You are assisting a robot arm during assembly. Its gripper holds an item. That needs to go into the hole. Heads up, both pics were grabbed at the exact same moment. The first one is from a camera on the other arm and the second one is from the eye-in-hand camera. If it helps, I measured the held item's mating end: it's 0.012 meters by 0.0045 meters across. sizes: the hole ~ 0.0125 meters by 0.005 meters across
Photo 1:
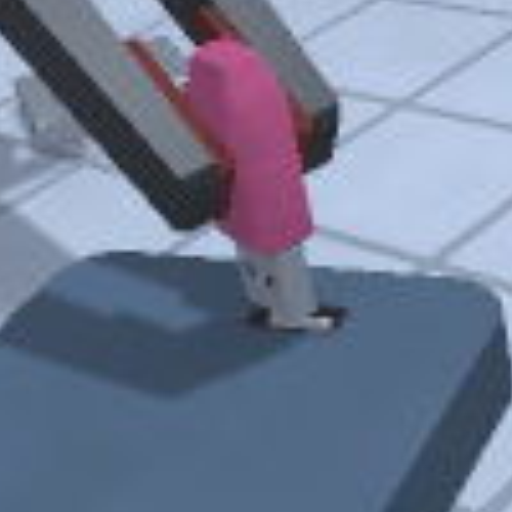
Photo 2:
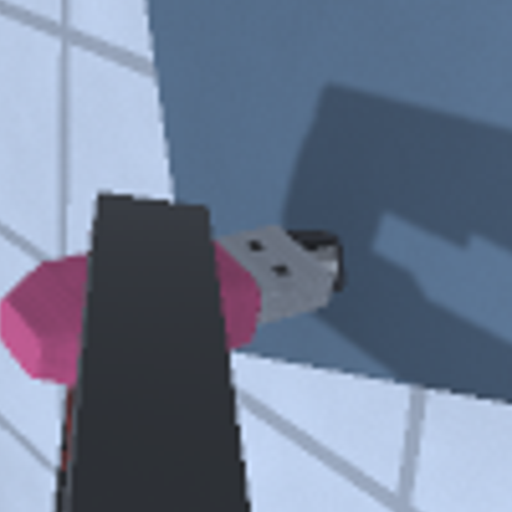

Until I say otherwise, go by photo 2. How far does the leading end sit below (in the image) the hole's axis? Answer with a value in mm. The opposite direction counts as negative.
+0.5

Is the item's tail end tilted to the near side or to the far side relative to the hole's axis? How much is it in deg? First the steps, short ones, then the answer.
If it were straight, the item would be seen about 53° from end-on
It's seen about 53° from end-on
Its tail end leans 53 - 53 = 0°
Final answer: 0°

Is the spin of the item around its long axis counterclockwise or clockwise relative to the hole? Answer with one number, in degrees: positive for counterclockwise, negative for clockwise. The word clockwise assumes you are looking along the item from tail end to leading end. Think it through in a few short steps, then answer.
Across its leading end, its midline runs from (297, 279) to (305, 248)
Matched to the hole, that would run from (303, 282) to (299, 245)
So it's rolled about 30° clockwise
Final answer: -30
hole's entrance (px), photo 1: (296, 317)
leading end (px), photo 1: (281, 304)
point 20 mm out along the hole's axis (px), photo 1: (267, 192)
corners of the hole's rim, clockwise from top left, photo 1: (265, 304), (343, 311), (328, 331), (249, 323)
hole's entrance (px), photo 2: (304, 259)
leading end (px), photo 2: (301, 264)
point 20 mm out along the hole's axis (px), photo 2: (170, 294)
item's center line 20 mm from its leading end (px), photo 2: (165, 300)
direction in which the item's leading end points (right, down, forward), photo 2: [0.83, -0.21, 0.51]
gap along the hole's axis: 2.0 mm
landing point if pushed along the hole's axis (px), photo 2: (314, 260)
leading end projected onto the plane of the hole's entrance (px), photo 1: (284, 315)
